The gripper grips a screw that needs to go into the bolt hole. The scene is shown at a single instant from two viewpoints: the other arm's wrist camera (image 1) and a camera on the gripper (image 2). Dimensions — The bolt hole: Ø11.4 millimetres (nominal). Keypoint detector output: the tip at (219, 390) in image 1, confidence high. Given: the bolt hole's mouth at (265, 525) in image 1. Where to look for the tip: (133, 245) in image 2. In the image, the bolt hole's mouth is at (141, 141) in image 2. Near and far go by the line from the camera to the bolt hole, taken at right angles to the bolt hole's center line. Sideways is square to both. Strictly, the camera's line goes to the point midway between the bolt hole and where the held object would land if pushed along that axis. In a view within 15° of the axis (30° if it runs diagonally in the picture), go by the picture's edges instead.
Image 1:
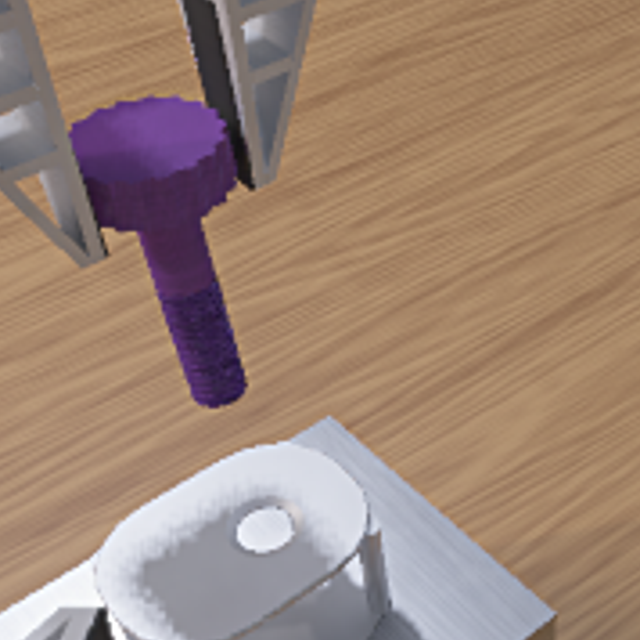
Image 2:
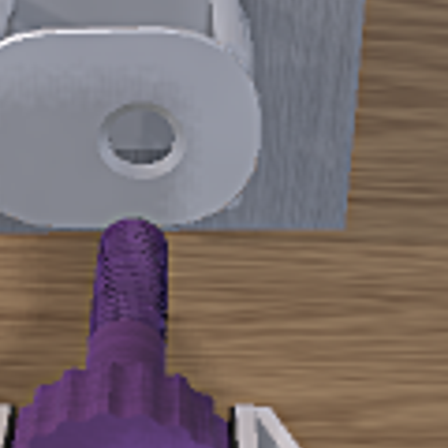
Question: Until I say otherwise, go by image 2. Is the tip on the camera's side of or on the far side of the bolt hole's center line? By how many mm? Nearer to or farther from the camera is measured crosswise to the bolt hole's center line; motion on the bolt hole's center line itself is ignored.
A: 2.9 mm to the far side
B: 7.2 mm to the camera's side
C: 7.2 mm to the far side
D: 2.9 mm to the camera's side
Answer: D
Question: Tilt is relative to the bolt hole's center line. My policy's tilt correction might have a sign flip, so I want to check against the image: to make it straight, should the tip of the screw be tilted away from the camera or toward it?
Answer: The tip should be tilted toward the camera.
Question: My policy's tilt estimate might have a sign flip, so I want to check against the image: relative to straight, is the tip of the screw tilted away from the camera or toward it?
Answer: The tip is tilted away from the camera.
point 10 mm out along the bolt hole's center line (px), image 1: (255, 492)
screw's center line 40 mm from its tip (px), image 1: (157, 190)
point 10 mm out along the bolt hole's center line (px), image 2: (139, 171)
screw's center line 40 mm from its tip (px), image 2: (122, 440)
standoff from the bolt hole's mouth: 34.8 mm
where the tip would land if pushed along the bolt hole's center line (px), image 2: (140, 126)
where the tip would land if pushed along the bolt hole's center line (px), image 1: (255, 517)
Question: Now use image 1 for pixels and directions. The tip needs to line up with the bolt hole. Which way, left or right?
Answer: right
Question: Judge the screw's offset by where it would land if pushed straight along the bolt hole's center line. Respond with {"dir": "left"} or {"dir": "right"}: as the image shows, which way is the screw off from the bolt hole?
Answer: {"dir": "left"}
